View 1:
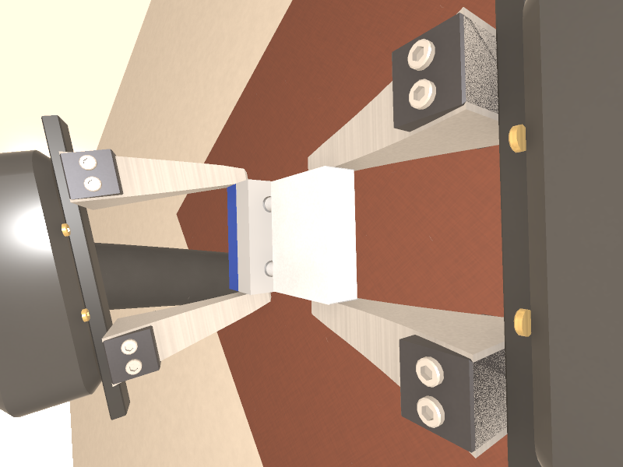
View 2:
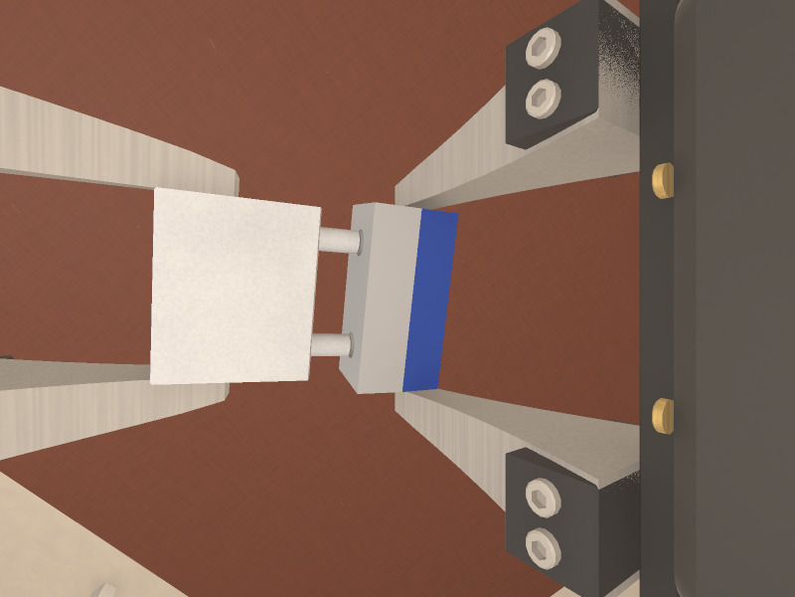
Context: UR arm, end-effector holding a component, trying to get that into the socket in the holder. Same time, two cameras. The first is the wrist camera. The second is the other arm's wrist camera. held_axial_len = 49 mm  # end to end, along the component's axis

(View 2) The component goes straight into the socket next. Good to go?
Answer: Yes. It's lined up and straight, so push it straight in.
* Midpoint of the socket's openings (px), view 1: (270, 236)
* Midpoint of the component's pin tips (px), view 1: (271, 236)
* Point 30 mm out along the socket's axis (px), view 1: (309, 235)
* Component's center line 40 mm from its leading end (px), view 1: (326, 235)
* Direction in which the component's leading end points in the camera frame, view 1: [-0.58, 0.02, 0.81]
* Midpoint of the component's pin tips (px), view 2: (353, 294)
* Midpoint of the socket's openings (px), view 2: (355, 294)
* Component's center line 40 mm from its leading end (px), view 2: (197, 287)
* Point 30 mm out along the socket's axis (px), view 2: (241, 289)
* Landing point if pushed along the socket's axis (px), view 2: (355, 294)
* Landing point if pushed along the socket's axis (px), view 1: (270, 236)
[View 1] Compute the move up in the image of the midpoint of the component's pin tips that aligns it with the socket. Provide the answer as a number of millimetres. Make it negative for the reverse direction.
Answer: 0.0
